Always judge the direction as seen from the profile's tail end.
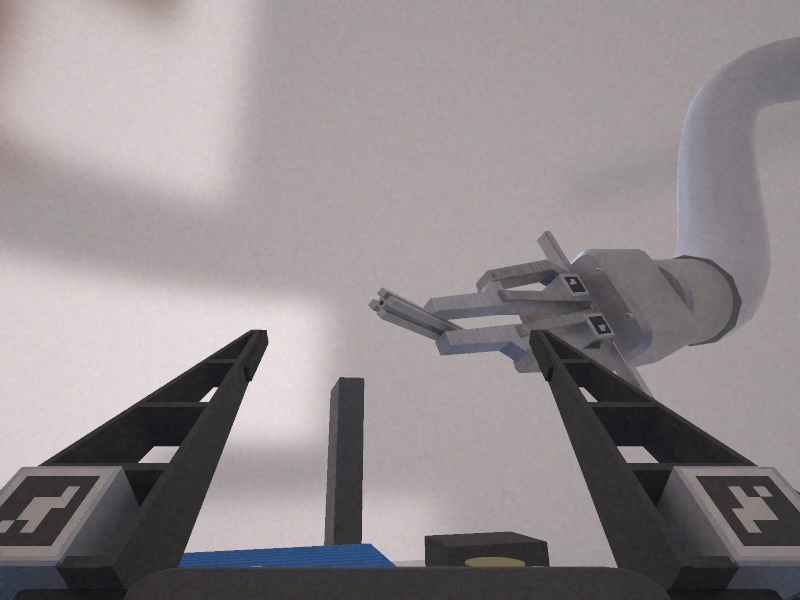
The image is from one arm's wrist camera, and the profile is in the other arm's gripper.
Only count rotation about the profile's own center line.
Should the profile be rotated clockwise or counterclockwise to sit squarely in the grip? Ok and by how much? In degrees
Counterclockwise, 22°
